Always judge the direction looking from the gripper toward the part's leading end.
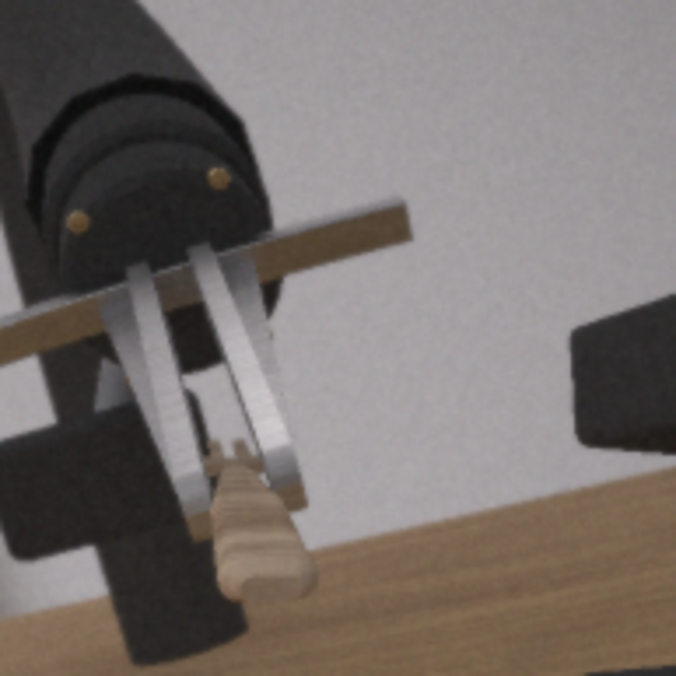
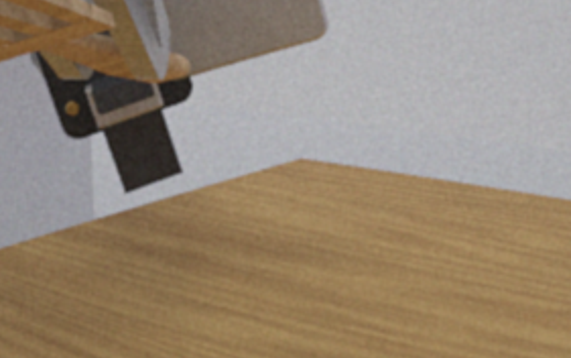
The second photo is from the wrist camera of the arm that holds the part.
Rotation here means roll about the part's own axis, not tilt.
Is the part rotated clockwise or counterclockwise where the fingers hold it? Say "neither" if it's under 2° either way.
counterclockwise
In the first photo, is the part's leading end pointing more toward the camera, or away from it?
toward
